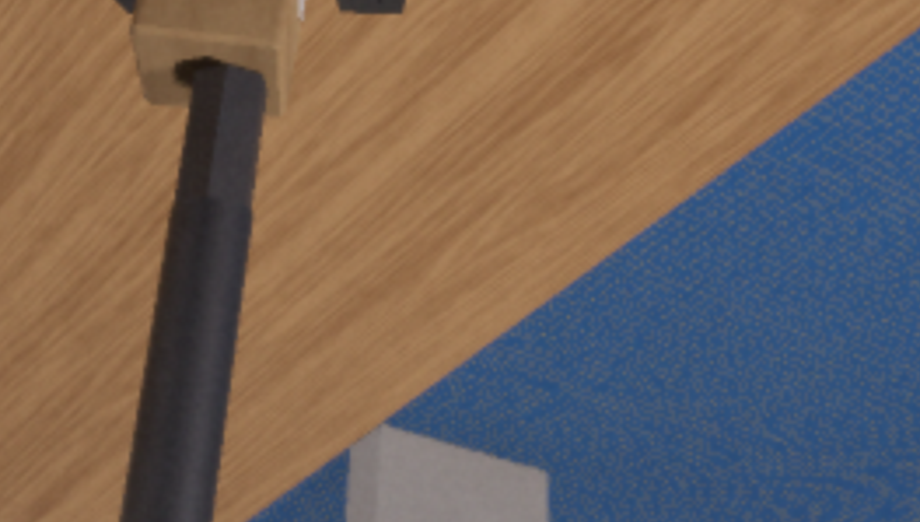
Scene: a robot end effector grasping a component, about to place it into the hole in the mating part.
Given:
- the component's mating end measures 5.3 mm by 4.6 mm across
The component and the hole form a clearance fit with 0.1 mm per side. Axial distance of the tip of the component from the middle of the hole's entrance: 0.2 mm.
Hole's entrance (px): x=210, y=77
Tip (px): x=232, y=77
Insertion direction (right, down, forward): [0.01, -0.85, 0.53]
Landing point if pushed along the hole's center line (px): x=233, y=74
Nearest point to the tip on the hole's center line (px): x=209, y=80
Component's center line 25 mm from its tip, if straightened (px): x=163, y=438
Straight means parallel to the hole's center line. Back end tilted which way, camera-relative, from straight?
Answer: Away from the camera.
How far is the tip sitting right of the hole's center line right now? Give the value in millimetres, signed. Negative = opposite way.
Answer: 1.4
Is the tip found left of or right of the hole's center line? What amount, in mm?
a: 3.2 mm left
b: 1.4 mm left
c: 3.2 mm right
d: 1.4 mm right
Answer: d
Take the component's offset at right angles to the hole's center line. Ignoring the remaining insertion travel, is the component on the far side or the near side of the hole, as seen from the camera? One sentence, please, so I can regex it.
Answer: It is on the near side.
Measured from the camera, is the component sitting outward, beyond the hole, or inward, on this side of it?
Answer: Inward
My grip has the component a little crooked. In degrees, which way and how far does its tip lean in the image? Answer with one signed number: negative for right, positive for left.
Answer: 2°
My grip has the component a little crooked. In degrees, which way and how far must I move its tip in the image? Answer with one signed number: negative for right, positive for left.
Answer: -2°
